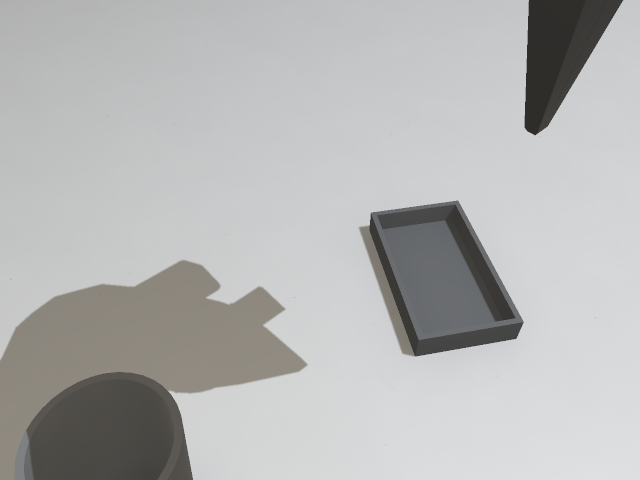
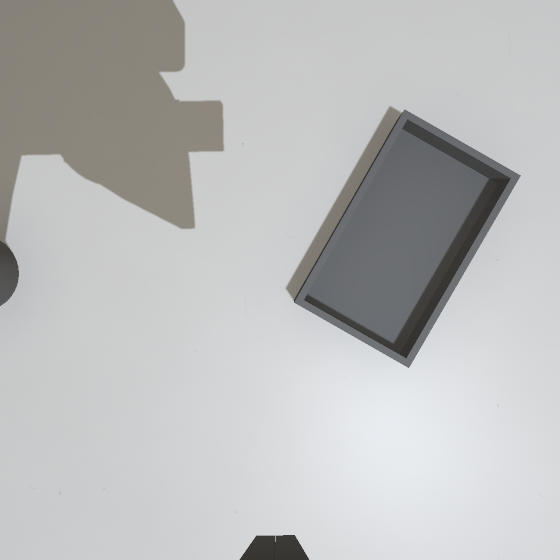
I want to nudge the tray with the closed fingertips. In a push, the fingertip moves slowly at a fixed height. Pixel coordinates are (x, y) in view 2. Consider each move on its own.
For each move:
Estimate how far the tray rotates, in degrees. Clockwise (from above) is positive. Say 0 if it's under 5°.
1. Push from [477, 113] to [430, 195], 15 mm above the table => 0
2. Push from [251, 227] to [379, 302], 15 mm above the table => -29
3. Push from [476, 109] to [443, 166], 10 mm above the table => 0
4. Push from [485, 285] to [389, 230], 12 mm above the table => 0
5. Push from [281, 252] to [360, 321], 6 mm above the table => -30
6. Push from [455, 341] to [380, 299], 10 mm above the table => 23
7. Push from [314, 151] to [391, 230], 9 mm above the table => 0
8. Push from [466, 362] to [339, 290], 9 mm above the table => 37
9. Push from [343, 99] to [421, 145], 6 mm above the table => 15
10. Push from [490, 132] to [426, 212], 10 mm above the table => 0
